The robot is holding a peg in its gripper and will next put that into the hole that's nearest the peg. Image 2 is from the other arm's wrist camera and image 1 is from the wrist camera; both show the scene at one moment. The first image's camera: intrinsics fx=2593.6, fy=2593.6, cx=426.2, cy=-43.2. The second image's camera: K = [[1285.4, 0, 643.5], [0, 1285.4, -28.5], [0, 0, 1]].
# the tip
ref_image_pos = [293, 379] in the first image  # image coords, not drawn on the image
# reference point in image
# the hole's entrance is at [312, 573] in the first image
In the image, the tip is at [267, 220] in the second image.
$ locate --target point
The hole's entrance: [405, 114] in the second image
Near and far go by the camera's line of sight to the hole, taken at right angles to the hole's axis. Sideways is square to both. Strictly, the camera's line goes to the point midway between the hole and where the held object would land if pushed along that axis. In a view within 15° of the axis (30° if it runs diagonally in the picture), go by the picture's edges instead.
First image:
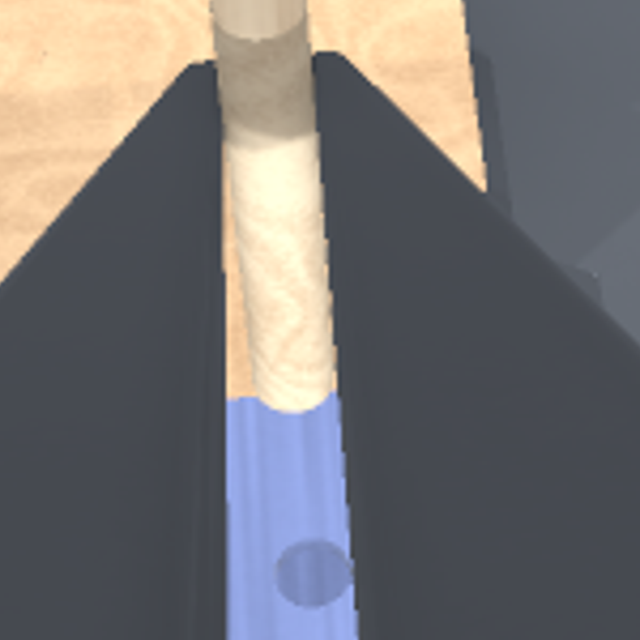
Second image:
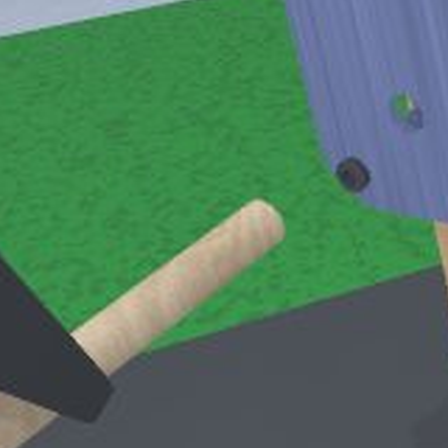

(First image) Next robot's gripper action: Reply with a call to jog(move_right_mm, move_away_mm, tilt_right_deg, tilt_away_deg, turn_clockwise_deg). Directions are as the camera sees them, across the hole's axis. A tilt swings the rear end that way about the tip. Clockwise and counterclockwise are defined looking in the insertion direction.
jog(0.0, -0.1, 0, 0, 0)
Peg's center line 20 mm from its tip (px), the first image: [276, 197]
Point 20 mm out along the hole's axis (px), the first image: [298, 427]
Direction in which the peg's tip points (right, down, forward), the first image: [0.02, 0.68, 0.73]
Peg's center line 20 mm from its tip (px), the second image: [128, 325]
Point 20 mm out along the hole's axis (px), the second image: [301, 193]
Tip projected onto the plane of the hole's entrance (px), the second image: [406, 114]
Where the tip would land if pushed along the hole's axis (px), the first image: [312, 572]
